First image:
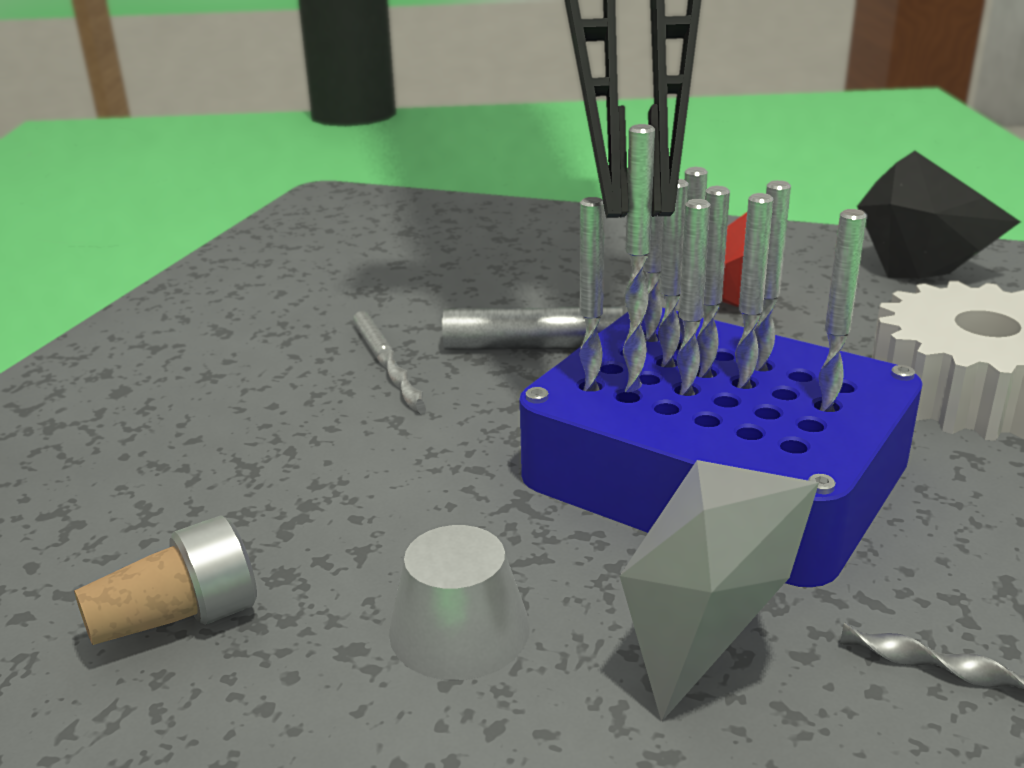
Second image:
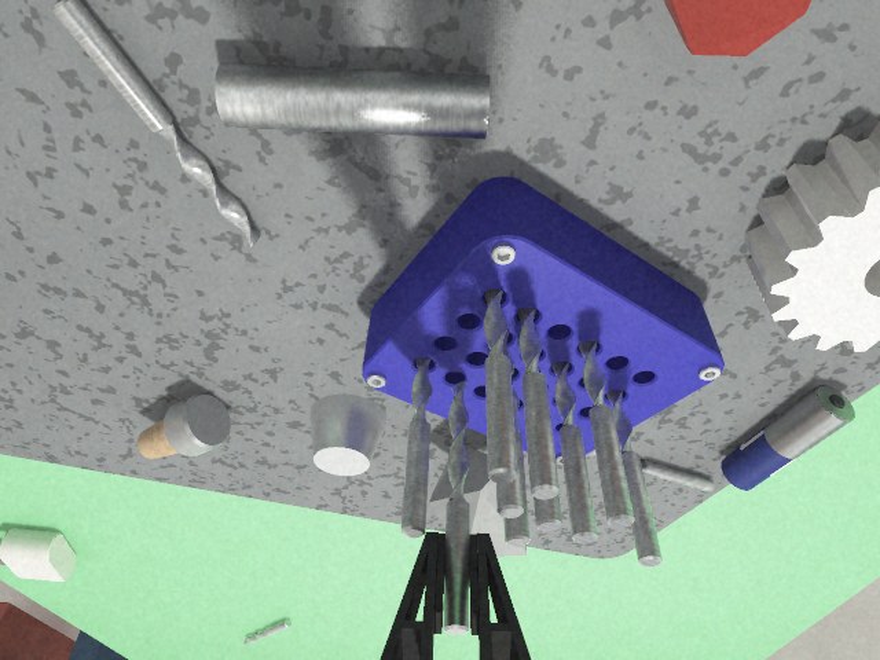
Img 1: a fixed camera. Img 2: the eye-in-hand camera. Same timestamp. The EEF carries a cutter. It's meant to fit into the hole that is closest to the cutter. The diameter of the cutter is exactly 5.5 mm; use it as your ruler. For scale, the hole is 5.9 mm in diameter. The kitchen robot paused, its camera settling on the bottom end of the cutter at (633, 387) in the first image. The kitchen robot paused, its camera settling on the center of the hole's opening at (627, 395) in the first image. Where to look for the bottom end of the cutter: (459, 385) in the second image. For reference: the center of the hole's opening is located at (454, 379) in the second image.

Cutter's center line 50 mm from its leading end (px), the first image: (640, 185)
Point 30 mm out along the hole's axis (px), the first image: (631, 280)
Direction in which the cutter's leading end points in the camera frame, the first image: [0.03, 0.87, 0.49]
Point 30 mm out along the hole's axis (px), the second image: (453, 477)
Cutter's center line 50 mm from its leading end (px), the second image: (457, 568)
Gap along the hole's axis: 2.1 mm
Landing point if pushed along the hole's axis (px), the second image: (459, 379)
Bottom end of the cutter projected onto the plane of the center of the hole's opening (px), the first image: (633, 395)

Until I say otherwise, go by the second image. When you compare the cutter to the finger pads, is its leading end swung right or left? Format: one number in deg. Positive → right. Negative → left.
0

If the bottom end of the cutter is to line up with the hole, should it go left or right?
Left

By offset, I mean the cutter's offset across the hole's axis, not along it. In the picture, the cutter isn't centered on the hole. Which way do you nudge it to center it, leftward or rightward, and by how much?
Leftward, 1.2 mm
